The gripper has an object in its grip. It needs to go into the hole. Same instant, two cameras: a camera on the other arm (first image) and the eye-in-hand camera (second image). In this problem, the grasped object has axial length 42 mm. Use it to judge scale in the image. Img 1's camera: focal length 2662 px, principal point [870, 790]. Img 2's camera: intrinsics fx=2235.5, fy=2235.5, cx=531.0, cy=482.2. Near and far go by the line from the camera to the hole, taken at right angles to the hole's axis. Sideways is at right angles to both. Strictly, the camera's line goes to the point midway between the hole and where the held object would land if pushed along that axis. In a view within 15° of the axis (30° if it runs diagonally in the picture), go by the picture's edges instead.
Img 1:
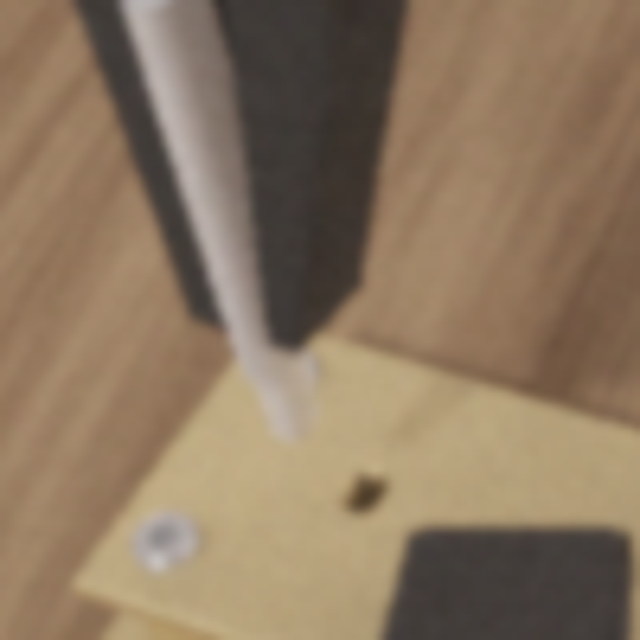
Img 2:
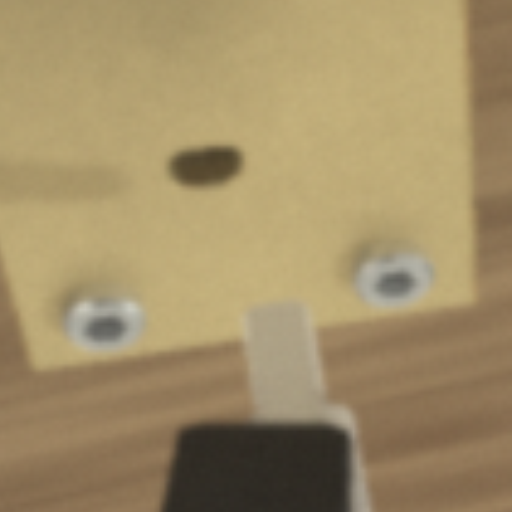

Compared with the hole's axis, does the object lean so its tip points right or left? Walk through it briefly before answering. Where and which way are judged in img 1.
Tip at [296, 421]
30 mm back along its center line: [204, 119]
If it were straight, that would be at [188, 115]
The difference has a component of 13.9 px right
At about 15.72 px/mm, that's 13.9 / 15.72 = 0.9 mm
Its rear end leans asin(0.9 / 30) = 2° that way, so its tip points left
Final answer: left

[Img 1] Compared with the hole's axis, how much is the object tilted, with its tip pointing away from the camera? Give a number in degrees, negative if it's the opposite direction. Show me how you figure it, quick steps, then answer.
If it were straight, the object would be seen about 43° from end-on
It's seen about 42° from end-on
Its rear end leans 43 - 42 = 1° closer to the camera, so its tip points farther from the camera
Final answer: 1
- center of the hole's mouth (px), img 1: [365, 491]
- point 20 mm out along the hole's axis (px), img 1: [306, 312]
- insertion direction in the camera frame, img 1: [0.05, 0.54, 0.84]
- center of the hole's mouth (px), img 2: [205, 168]
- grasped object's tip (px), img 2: [276, 317]
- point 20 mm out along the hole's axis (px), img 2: [248, 442]
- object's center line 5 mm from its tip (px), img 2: [287, 384]
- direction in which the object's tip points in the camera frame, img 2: [-0.19, -0.79, 0.58]
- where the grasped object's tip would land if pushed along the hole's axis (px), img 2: [253, 183]
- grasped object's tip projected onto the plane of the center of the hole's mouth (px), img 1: [327, 509]
